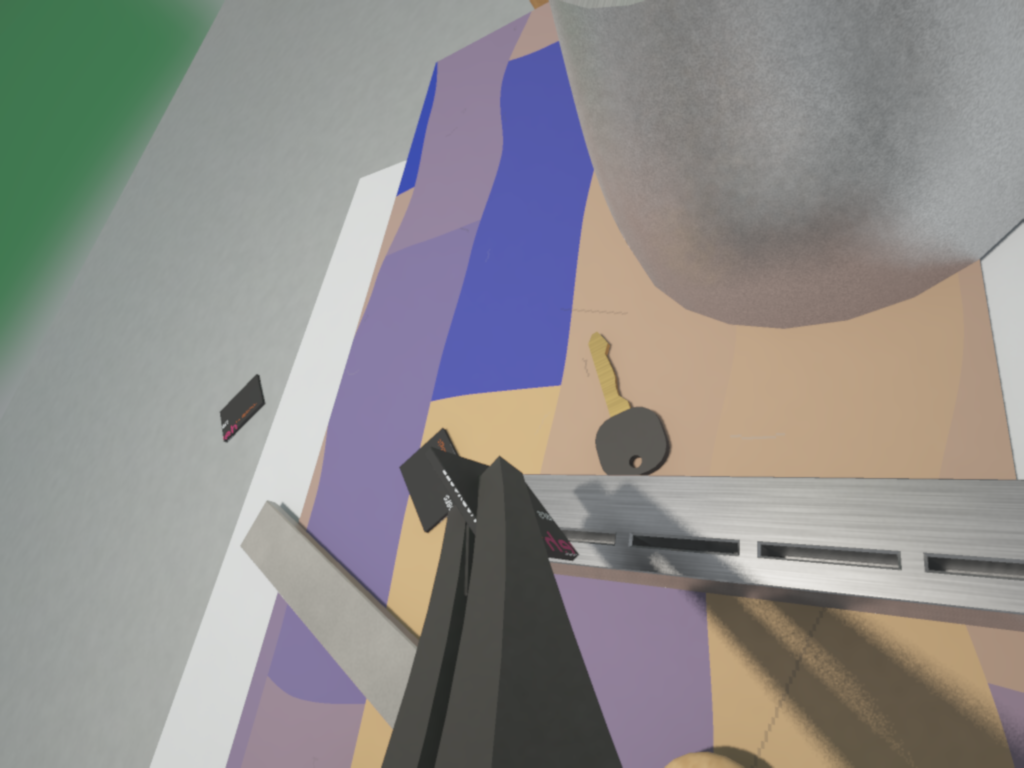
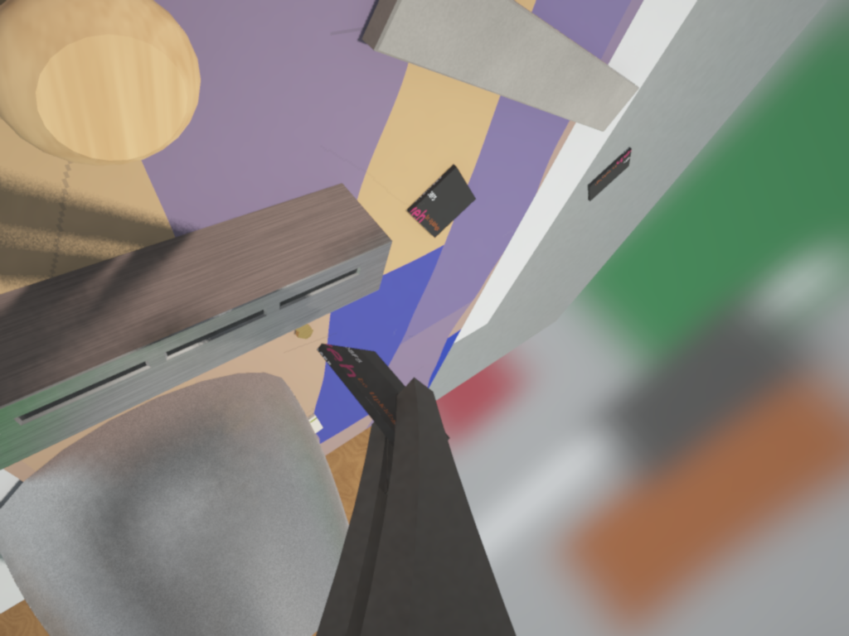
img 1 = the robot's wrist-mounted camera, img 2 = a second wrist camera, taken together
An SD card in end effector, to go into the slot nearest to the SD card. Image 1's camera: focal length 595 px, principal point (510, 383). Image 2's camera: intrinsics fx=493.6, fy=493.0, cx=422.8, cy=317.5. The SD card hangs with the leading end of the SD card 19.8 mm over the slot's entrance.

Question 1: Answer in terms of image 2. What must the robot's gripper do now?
Swing the SD card's tail end 3° to the left and 6° away from the viewer, pivoting on its leading end. Twist it 44° anticlockwise, as seen from its tail end. Move the SD card 4 mm to the right and 2 mm away from the viewer. Then push it straight in.
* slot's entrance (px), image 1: (569, 534)
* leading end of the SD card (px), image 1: (546, 516)
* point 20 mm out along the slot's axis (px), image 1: (527, 515)
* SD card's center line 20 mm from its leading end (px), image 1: (493, 503)
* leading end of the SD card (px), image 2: (347, 349)
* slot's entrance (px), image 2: (321, 287)
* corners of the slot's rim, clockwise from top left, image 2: (281, 302), (359, 268), (357, 273), (281, 308)
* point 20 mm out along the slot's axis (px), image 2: (363, 342)
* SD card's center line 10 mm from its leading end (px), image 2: (370, 377)
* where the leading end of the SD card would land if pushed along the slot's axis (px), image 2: (306, 294)
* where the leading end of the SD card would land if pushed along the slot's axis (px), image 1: (586, 535)
